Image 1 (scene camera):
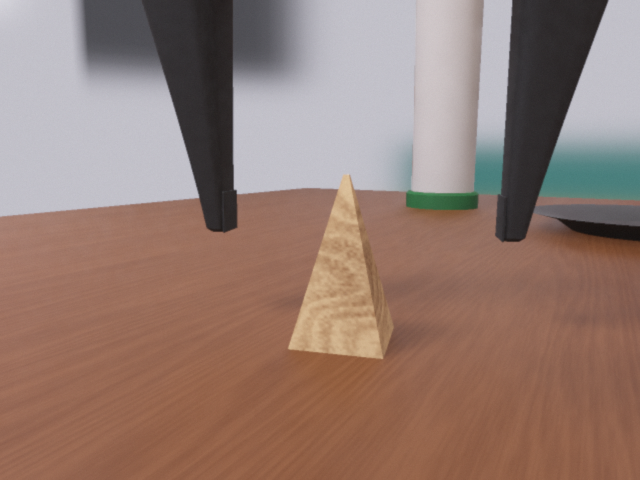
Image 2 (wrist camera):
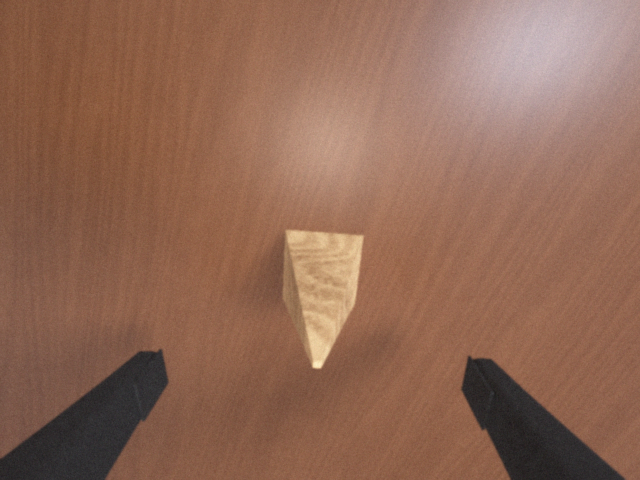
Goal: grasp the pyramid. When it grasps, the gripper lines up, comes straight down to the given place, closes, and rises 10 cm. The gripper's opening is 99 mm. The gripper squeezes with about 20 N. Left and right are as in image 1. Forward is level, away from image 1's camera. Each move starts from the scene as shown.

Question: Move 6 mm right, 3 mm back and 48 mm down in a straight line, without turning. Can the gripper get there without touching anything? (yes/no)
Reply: no

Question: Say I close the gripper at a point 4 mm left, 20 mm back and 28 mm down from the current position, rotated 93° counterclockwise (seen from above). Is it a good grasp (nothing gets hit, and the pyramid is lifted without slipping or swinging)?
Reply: Yes.

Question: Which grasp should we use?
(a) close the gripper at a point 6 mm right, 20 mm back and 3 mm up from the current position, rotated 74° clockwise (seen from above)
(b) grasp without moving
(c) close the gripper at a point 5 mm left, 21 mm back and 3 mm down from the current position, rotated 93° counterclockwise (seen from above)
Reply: (c)
